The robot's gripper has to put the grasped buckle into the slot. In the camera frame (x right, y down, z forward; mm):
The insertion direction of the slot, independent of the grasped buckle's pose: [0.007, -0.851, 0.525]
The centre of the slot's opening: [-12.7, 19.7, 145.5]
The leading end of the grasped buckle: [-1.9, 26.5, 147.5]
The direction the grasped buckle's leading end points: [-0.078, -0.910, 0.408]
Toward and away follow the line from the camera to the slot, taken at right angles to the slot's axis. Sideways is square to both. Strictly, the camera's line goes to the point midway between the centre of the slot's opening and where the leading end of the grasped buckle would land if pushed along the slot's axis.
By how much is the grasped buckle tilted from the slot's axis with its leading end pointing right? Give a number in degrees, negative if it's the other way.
-5
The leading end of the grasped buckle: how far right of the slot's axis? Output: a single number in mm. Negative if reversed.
11.2
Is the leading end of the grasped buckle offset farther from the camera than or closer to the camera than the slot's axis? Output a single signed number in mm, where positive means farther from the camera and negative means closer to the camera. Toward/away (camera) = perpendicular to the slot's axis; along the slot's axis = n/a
4.7
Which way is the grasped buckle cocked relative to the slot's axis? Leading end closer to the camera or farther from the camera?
closer
